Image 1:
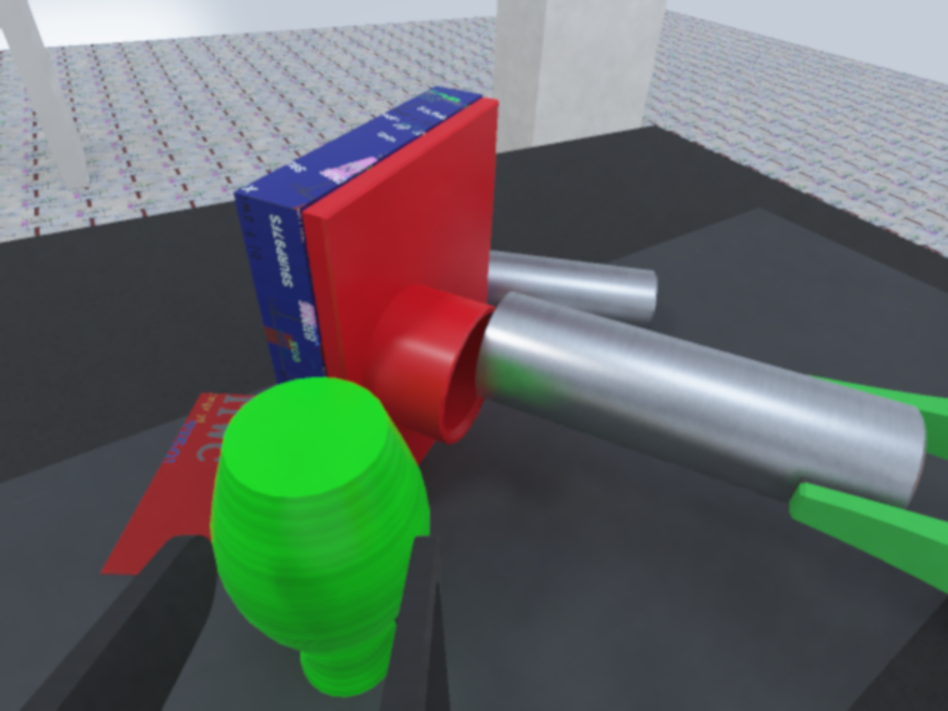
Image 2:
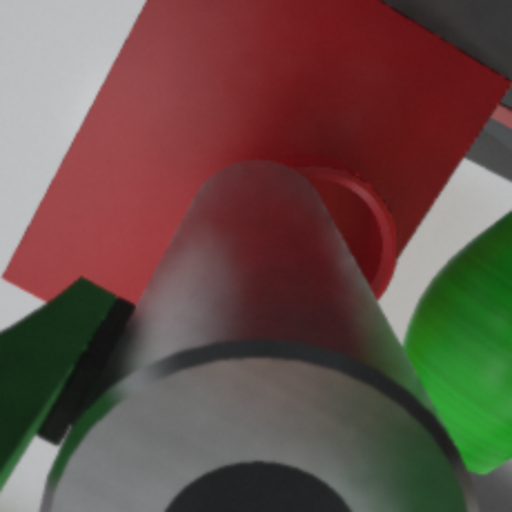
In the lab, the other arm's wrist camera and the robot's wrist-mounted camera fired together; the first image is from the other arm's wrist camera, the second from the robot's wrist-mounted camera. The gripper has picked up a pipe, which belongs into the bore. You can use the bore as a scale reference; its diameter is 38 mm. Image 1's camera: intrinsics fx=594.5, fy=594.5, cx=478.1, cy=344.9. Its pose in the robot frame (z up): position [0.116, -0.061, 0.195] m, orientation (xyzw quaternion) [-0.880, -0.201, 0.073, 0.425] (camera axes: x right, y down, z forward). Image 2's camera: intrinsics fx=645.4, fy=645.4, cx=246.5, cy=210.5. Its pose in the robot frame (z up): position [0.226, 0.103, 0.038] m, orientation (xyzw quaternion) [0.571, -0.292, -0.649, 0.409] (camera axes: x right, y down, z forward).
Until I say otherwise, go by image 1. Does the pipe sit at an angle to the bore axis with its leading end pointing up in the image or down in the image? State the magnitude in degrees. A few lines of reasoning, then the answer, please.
Leading end at [498, 344]
50 mm back along its center line: [648, 392]
If it were straight, that would be at [648, 392]
The difference has a component of 0.0 px down in the image
At about 3.25 px/mm, that's 0.0 / 3.25 = 0.0 mm
Its back end leans asin(0.0 / 50) = 0° that way
Answer: 0 degrees
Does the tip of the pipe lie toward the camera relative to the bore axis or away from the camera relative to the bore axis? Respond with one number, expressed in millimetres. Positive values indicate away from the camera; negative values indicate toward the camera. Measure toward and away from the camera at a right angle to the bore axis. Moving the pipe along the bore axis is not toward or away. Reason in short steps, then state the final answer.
Image 1: leading end at [498, 344], bore at [474, 376]
Image 2: leading end at [256, 229], bore at [312, 250]
Let g be the gap along the axis, d the offset away from image 1's camera, and s the offset downward in image 1
s ≈ -12.1 mm
In image 1 it looks 4.5 mm out along the axis: 0.96 g + 0.29 d + 0.01 s = 4.5
In image 2 it looks -9.5 mm out along the axis: 0.27 g - 0.96 d + 0.02 s = -9.5
Solving: g = 1.8 mm, d = 10.1 mm
Answer: 10.1
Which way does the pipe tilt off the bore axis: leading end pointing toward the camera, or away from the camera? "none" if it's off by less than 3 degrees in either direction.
none
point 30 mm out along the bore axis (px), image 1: [564, 406]
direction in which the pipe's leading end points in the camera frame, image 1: [-0.91, -0.29, 0.30]
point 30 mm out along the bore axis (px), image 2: [323, 286]
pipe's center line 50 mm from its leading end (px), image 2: [257, 291]
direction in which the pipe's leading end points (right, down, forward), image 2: [0.01, -0.20, 0.98]
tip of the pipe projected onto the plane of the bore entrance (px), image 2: [256, 228]
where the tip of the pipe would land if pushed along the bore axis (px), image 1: [493, 343]
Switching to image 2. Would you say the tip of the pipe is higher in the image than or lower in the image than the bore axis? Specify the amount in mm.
higher, 6.0 mm
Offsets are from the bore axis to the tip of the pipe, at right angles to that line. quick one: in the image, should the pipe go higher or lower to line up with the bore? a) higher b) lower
b
